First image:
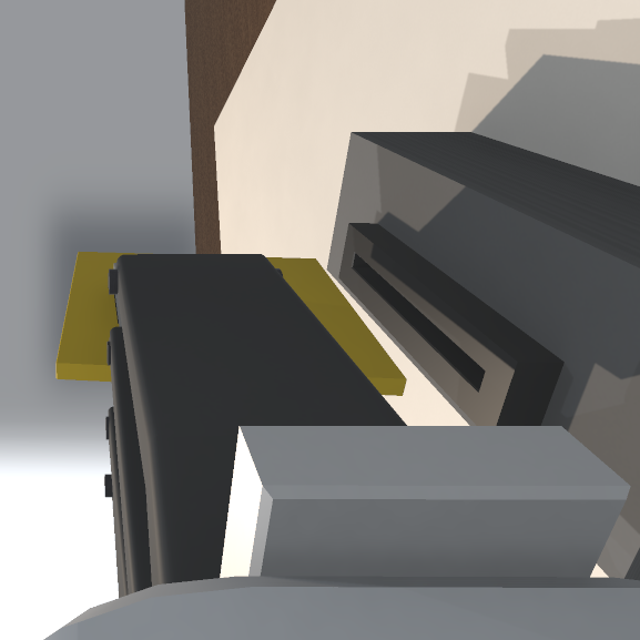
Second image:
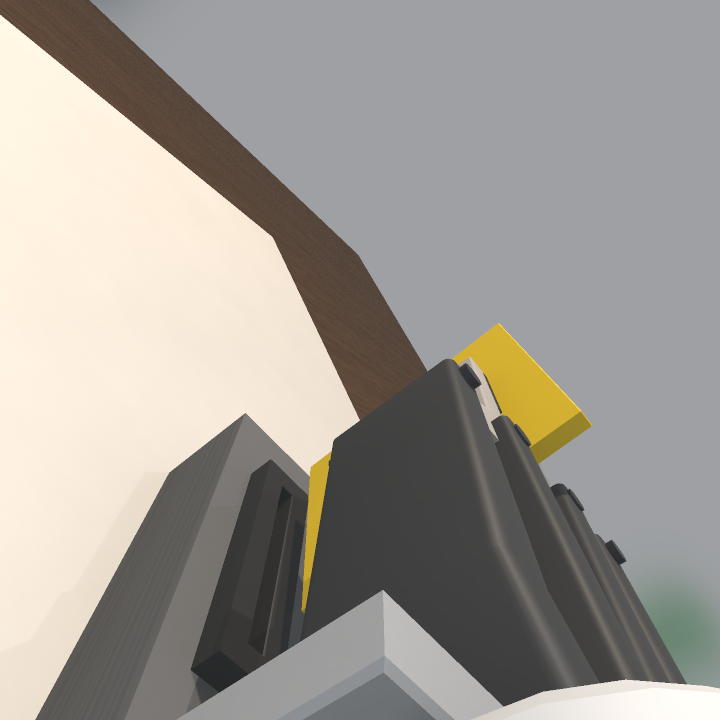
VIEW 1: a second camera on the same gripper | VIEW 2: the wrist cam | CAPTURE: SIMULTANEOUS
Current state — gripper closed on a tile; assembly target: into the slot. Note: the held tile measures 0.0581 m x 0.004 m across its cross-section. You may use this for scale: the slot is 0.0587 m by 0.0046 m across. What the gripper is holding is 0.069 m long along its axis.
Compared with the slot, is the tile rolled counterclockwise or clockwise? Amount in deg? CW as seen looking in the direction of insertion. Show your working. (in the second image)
Across its leading end, its midline runs from (306, 526) to (316, 536)
Matched to the slot, that would run from (306, 526) to (316, 536)
So it's rolled about 0°
=> 0°
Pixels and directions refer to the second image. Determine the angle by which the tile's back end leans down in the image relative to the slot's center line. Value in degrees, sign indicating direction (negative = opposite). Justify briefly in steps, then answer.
Leading end at (311, 531)
50 mm back along its center line: (471, 412)
If it were straight, that would be at (474, 418)
The difference has a component of 6.2 px up in the image
At about 4.35 px/mm, that's 6.2 / 4.35 = 1.4 mm
Its back end leans asin(1.4 / 50) = 2° that way, so its leading end points down in the image
=> -2
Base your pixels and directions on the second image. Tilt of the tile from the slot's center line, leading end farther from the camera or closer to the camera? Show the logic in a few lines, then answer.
If it were straight, the tile would be seen about 63° from end-on
It's seen about 66° from end-on
Its back end leans 66 - 63 = 3° farther from the camera, so its leading end points closer to the camera
=> closer
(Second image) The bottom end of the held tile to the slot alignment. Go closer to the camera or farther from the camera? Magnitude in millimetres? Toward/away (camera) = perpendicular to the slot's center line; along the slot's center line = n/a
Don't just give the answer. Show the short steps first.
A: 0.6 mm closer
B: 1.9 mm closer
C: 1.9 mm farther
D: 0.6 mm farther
The second image: leading end at (311, 531), slot at (274, 555)
The first image: leading end at (351, 314), slot at (404, 308)
Let g be the gap along the axis, d the offset away from the second image's camera, and s the offset downward in the second image
s ≈ 0.3 mm
In the second image it looks 10.5 mm out along the axis: 0.86 g + 0.51 d = 10.5
In the first image it looks 1.4 mm across the axis (down is positive): -0.84 d - 0.55 s = 1.4
Solving: g = 13.3 mm, d = -1.9 mm
=> C
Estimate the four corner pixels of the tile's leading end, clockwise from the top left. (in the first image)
(316, 258), (407, 379), (403, 396), (314, 271)
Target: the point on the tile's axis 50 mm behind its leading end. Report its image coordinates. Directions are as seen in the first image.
(143, 306)
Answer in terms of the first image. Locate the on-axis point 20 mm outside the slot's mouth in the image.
(321, 308)
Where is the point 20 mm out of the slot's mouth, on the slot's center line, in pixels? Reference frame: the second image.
(333, 514)
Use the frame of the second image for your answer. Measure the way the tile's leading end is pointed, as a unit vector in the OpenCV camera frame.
[-0.77, 0.61, 0.17]
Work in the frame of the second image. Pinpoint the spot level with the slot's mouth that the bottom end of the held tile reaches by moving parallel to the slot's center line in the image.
(272, 558)
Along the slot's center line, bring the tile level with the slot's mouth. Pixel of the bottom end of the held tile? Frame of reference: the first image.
(407, 314)
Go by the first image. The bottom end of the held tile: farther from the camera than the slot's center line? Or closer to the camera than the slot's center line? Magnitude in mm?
closer, 1.2 mm
